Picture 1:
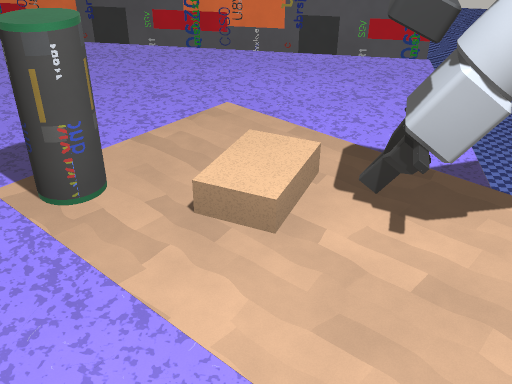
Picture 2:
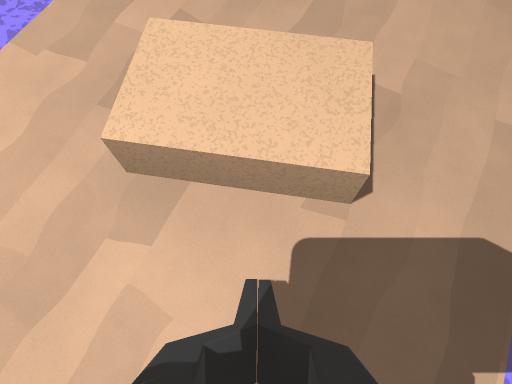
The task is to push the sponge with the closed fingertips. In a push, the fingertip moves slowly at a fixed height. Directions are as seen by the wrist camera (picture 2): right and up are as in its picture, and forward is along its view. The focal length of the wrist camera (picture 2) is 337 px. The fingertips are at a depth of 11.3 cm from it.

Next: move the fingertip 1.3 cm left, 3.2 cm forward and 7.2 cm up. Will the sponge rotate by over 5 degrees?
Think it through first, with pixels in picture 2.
The push goes from (257, 303) to (227, 112).
In picture 2, it goes mostly up.
The center of mass is at (247, 108).
The push's line passes left of the center of mass.
Pushing up, left of the center of mass, turns it clockwise.
Answer: Yes.

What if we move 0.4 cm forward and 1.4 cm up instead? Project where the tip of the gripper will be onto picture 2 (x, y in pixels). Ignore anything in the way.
(257, 260)
